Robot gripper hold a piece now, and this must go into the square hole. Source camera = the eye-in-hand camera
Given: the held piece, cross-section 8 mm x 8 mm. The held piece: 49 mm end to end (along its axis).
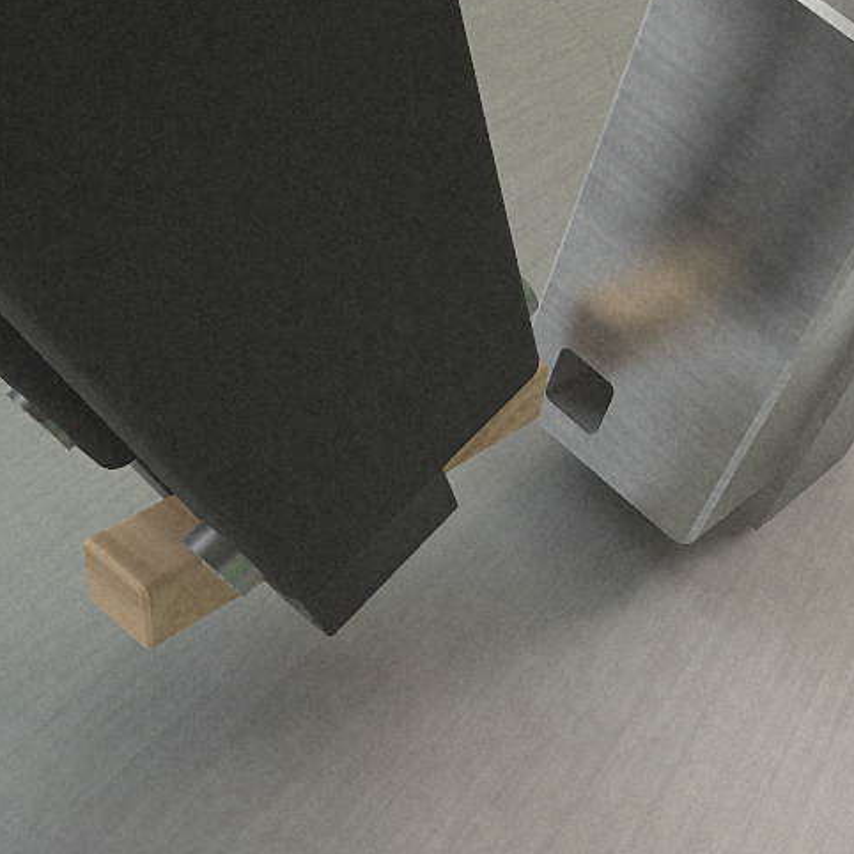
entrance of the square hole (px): [578, 392]
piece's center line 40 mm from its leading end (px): [210, 544]
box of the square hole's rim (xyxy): [542, 343, 616, 439]
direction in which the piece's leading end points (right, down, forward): [0.55, -0.44, 0.71]
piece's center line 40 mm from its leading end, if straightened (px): [209, 533]
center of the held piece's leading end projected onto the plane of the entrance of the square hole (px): [556, 356]
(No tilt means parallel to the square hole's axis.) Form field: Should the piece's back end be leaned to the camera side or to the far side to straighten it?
The back end should be leaned 1.6° to the camera side.
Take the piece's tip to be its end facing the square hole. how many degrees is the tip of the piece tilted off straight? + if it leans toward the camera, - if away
+1.6°
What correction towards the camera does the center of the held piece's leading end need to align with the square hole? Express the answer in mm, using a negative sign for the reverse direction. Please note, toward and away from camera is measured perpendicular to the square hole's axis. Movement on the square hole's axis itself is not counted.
+0.4
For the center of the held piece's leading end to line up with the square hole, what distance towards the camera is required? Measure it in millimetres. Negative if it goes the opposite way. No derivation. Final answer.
+0.4
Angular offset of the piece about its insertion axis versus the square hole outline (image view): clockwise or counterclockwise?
counterclockwise
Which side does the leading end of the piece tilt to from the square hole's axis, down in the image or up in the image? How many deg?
up, 1.3°
